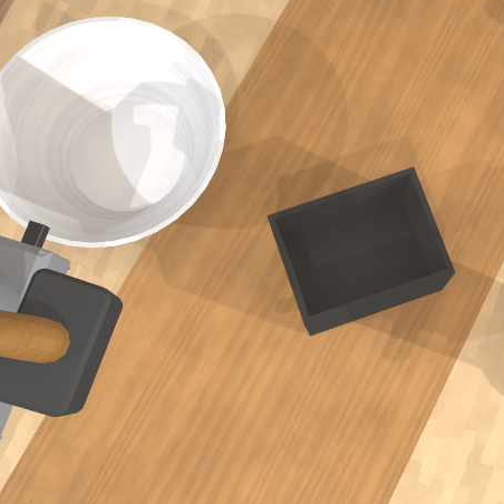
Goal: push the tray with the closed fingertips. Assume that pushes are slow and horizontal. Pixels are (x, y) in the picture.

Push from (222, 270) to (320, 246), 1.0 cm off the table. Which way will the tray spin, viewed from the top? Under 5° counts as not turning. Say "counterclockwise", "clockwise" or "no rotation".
clockwise
